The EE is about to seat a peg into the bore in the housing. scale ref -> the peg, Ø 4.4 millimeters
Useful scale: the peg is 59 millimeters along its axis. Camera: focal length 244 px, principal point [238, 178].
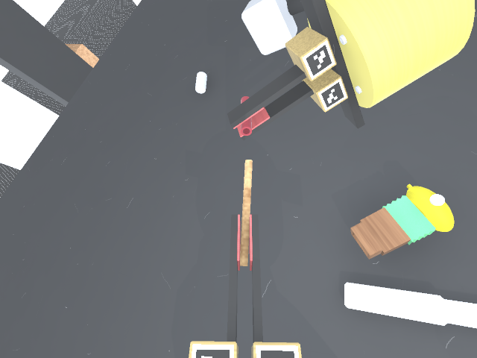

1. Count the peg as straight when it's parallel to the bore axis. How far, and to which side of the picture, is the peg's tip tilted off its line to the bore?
4° to the right
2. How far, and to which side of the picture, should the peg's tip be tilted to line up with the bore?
4° to the left
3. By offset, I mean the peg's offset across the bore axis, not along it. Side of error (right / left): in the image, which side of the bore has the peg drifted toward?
Right
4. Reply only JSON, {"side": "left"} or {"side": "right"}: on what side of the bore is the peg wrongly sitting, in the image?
{"side": "right"}
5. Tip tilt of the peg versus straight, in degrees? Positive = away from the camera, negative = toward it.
-22°
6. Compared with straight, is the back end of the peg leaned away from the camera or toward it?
Away from the camera
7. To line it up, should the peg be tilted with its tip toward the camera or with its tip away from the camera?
Tilt it 22° with its tip away from the camera.
